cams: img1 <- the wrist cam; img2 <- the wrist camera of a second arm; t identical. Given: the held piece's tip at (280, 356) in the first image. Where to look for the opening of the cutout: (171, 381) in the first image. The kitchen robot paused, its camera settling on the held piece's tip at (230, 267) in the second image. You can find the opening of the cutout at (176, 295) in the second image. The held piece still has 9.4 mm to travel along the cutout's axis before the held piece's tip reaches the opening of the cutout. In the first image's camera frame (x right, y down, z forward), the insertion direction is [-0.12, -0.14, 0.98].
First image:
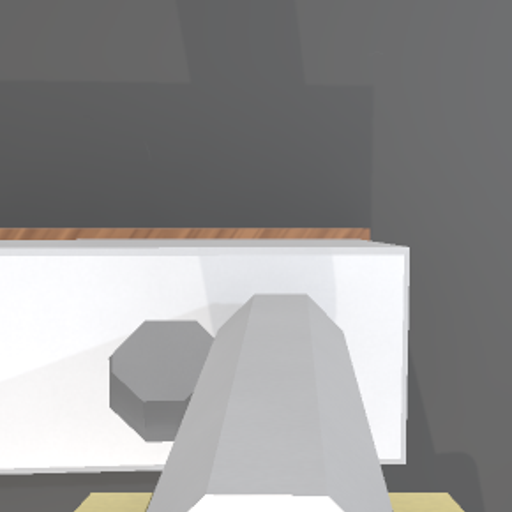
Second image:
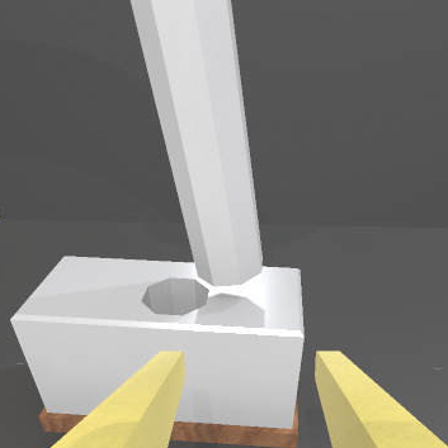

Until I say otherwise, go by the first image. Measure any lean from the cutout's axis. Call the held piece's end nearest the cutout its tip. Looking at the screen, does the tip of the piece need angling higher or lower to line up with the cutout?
Lower

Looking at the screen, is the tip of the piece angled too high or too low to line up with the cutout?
Too high

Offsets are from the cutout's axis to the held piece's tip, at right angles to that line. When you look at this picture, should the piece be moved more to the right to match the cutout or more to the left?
left

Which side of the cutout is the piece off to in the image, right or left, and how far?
Right, 18.9 mm

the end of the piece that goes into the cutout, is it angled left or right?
right

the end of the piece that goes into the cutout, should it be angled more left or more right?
left

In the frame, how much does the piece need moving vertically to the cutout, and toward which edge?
5.7 mm, toward the bottom edge

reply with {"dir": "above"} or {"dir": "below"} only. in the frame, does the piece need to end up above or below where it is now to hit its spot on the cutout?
{"dir": "below"}
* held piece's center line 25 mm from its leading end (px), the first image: (278, 385)
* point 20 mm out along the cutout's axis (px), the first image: (176, 399)
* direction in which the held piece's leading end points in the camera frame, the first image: [0.02, -0.19, 0.98]
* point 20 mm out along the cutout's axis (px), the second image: (171, 245)
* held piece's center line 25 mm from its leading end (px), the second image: (218, 201)
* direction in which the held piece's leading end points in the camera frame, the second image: [0.12, 0.78, 0.62]
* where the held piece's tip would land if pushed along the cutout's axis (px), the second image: (230, 289)
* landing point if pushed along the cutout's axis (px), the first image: (273, 349)

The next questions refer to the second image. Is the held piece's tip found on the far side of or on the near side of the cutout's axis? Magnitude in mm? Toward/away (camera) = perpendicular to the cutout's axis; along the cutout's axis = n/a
2.2 mm to the far side
